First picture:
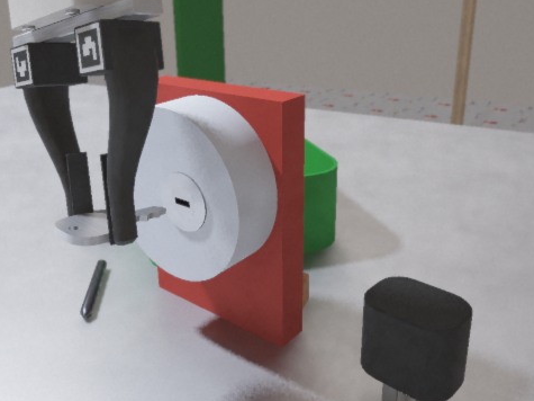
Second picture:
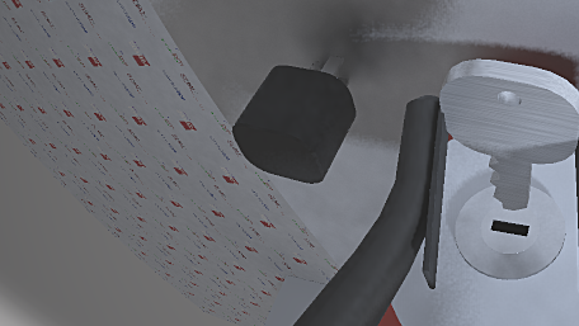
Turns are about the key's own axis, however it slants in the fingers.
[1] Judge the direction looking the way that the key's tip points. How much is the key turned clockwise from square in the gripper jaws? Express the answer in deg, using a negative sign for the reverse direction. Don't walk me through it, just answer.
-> 11

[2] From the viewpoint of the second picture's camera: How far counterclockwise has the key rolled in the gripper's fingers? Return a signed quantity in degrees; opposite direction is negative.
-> -11
